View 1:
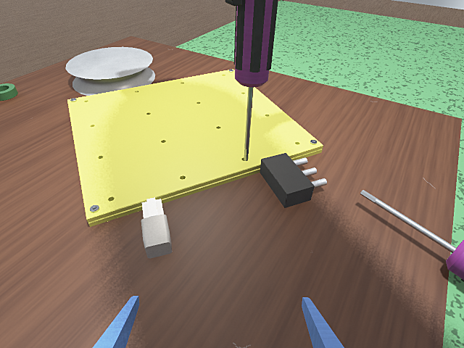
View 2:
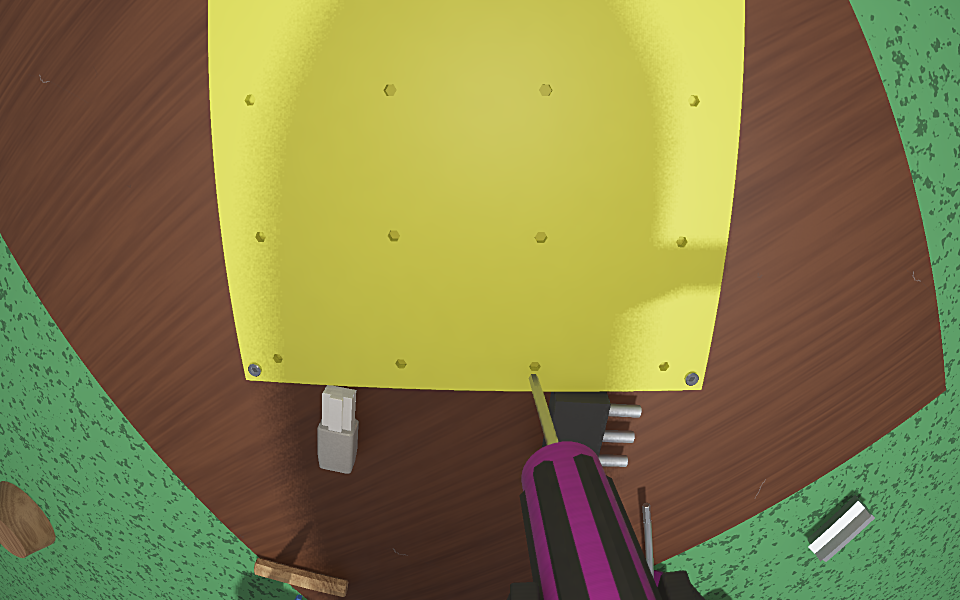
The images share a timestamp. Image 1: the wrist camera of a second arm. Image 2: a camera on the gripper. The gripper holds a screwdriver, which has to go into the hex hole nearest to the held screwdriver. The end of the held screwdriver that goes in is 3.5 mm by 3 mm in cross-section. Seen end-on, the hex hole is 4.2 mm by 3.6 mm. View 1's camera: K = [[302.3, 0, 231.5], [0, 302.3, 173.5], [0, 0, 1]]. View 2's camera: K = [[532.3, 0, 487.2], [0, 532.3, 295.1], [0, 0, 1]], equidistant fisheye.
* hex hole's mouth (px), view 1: (244, 159)
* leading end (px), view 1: (245, 160)
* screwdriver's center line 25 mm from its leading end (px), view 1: (248, 128)
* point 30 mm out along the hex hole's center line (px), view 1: (245, 123)
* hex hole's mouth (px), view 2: (534, 366)
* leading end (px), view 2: (533, 377)
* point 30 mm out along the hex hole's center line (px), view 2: (540, 414)
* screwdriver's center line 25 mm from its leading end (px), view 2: (543, 411)
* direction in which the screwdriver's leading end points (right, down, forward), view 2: [-0.04, -0.28, 0.96]
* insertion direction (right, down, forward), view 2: [0.02, -0.36, 0.93]
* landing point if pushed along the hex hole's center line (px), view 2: (533, 375)
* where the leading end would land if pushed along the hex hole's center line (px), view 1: (245, 162)
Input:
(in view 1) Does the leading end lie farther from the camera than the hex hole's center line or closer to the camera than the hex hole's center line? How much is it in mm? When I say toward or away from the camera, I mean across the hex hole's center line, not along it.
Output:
3.2 mm closer
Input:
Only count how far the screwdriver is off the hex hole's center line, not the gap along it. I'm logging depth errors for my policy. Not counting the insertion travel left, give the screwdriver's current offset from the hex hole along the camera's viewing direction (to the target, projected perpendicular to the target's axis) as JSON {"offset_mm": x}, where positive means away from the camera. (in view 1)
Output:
{"offset_mm": -3.2}
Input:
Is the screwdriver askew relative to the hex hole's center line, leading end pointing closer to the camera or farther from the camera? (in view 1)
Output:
closer
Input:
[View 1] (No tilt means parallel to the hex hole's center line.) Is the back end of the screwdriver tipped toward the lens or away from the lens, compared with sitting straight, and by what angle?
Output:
Away from the lens, 6°
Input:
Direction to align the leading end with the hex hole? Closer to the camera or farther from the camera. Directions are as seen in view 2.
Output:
closer
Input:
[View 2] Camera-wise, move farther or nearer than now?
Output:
Nearer
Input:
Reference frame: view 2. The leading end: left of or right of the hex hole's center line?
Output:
left
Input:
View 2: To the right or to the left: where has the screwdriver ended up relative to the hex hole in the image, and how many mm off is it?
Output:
To the left, 1.0 mm
